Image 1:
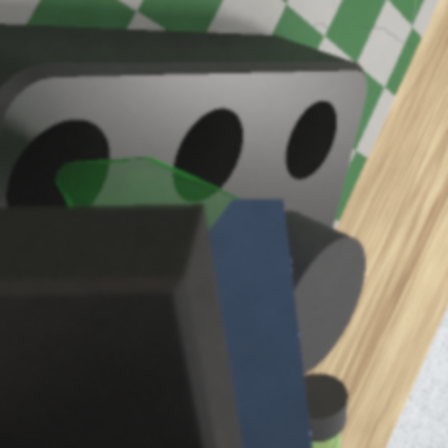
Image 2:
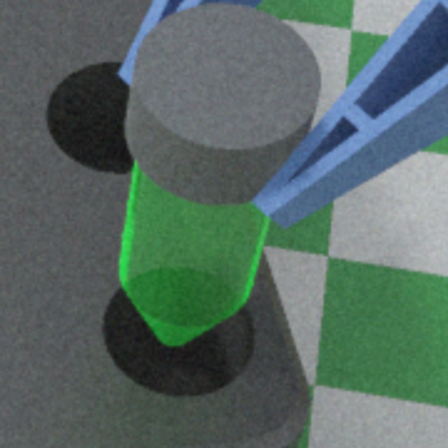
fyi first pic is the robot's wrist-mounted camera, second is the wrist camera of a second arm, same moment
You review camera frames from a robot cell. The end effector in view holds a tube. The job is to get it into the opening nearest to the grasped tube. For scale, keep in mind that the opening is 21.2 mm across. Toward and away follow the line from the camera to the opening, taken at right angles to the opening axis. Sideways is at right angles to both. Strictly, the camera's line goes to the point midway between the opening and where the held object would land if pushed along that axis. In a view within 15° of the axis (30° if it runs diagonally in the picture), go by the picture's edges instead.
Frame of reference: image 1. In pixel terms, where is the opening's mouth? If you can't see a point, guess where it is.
[61, 176]
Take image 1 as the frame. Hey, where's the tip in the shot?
[66, 174]
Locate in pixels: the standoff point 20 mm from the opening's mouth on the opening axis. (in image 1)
[142, 218]
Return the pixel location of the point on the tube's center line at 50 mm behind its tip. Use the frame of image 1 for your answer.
[291, 288]
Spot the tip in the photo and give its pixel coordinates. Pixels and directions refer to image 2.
[173, 332]
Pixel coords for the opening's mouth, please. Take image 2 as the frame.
[178, 330]
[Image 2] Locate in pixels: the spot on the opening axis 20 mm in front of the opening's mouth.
[196, 250]
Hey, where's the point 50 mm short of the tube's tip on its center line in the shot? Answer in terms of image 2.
[220, 108]
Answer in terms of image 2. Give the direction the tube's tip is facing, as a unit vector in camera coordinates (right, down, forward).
[0.01, 0.53, 0.85]
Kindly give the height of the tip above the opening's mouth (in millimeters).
0.2 mm
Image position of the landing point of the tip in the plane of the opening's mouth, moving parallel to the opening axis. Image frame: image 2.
[172, 333]
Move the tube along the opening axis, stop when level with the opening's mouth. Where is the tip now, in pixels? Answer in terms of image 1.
[66, 174]
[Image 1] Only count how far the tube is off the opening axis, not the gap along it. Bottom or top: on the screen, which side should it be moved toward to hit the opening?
bottom
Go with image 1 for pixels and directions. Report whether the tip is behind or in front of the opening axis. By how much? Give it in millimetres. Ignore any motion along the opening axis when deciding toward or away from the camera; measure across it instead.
behind, 0.7 mm
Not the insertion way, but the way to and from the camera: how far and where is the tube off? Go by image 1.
0.7 mm too far from the camera
